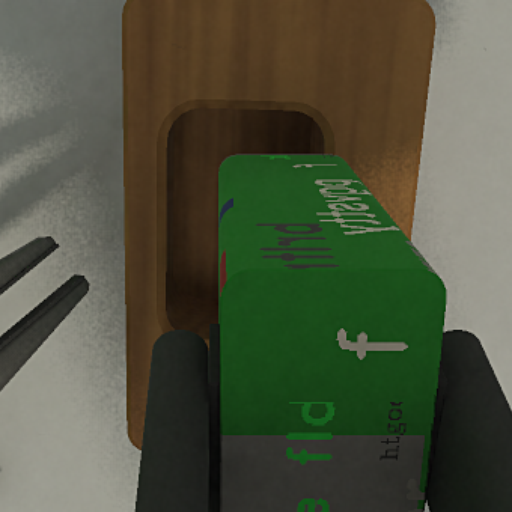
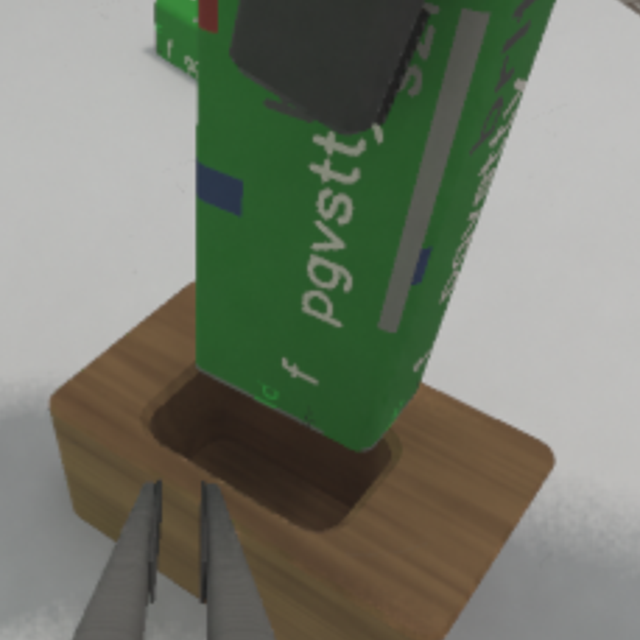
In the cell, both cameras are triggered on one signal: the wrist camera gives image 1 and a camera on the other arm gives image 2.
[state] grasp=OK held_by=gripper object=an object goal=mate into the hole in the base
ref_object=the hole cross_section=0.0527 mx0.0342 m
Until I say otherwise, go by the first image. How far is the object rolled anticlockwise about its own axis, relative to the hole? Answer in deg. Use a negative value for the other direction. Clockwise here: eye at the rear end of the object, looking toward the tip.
+2

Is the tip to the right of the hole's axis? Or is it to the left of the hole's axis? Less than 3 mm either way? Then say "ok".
Right

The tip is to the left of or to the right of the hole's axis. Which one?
Right

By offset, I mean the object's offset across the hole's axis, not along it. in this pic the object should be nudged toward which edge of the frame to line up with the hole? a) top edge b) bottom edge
a

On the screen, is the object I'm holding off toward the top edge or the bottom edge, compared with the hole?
bottom

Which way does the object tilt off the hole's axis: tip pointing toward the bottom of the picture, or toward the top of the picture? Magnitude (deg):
0°

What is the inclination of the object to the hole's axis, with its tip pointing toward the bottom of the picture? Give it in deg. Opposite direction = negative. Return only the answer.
0

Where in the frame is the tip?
(280, 263)

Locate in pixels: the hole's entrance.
(242, 233)

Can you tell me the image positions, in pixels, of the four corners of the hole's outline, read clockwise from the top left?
(166, 107), (328, 112), (310, 345), (165, 341)

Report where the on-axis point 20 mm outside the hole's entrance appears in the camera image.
(244, 257)

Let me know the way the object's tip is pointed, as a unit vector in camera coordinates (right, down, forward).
[0.00, -0.39, 0.92]

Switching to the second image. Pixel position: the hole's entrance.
(269, 431)

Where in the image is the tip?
(305, 375)

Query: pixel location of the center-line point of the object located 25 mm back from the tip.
(321, 279)

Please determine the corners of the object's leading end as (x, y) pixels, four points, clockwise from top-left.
(188, 366), (253, 305), (423, 384), (366, 457)

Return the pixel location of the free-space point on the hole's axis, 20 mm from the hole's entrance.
(277, 367)

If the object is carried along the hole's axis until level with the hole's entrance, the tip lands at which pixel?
(298, 417)

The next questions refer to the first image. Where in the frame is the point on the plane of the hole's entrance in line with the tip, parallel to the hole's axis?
(277, 246)

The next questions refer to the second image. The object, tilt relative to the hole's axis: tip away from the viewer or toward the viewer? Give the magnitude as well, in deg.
0°

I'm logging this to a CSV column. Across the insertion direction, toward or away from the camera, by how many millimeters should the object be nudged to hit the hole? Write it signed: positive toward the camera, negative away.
5.7
